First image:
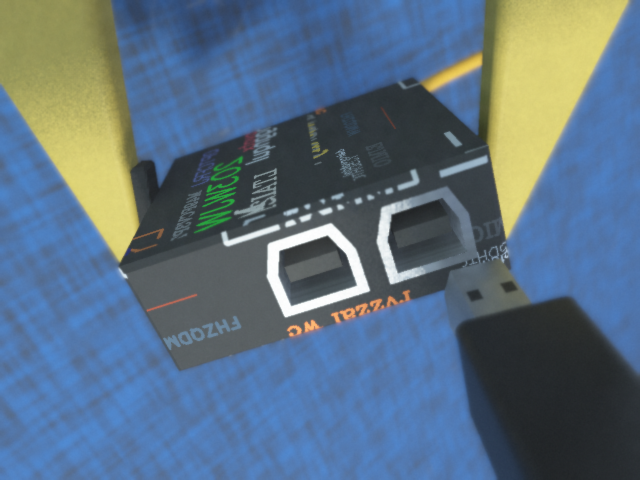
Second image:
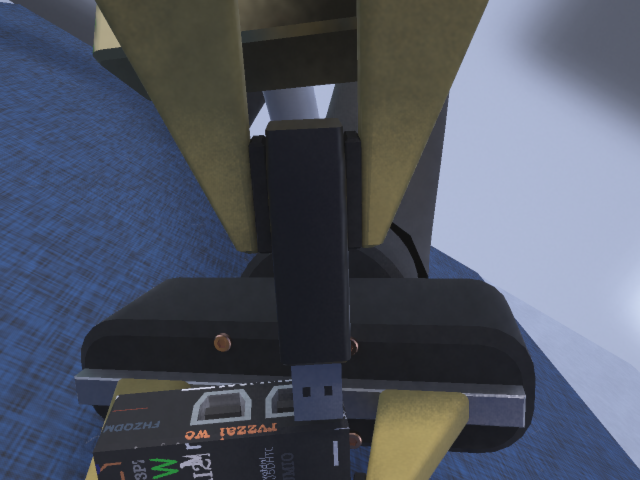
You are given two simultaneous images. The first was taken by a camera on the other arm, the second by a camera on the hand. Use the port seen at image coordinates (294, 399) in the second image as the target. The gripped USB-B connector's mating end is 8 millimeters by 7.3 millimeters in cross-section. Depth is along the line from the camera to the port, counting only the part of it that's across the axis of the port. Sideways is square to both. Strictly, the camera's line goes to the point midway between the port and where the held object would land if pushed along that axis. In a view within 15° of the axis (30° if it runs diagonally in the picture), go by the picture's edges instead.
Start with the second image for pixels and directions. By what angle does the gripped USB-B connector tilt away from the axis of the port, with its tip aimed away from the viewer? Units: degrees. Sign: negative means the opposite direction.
0
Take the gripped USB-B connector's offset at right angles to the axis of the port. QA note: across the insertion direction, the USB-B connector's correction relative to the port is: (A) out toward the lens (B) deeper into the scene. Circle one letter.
B
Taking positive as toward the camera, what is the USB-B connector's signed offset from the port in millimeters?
+7 mm
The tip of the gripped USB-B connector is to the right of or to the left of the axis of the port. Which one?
Right
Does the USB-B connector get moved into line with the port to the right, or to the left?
left
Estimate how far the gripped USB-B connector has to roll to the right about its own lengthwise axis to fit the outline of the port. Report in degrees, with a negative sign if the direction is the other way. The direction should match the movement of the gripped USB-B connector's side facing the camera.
+4
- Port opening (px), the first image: (424, 235)
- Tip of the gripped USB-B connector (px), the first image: (478, 290)
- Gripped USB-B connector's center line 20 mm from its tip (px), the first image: (555, 421)
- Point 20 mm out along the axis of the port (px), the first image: (481, 345)
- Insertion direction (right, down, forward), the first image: [-0.06, -0.46, 0.88]
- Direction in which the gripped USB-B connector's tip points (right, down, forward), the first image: [-0.06, -0.46, 0.88]
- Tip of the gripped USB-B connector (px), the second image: (318, 407)
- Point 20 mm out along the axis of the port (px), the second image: (287, 300)
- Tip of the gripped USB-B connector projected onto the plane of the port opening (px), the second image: (319, 422)
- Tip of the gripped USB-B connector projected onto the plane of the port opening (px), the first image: (470, 277)
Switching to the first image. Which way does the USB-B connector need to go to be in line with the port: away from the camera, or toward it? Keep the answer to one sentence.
It needs to go toward the camera.
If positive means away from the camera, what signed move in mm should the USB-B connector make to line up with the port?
-8 mm
